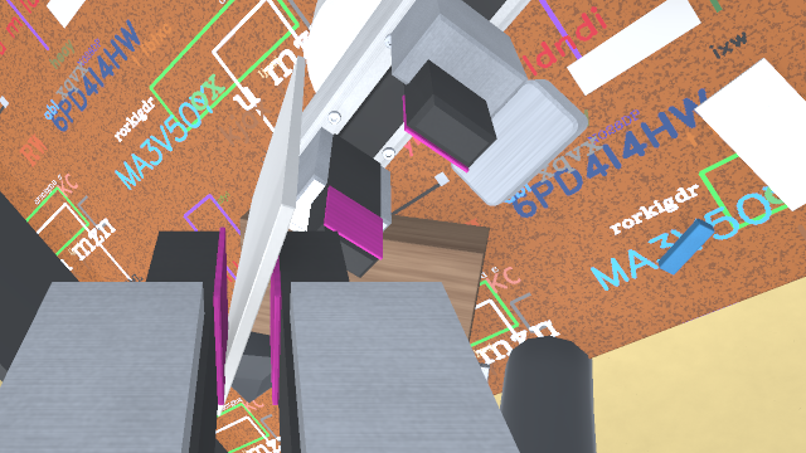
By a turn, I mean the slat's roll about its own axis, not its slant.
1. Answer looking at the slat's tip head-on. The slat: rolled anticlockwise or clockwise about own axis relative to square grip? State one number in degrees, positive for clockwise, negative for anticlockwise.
-16

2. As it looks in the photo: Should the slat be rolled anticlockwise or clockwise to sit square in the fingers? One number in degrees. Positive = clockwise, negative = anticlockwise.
-16

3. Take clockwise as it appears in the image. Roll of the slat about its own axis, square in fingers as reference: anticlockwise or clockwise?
clockwise
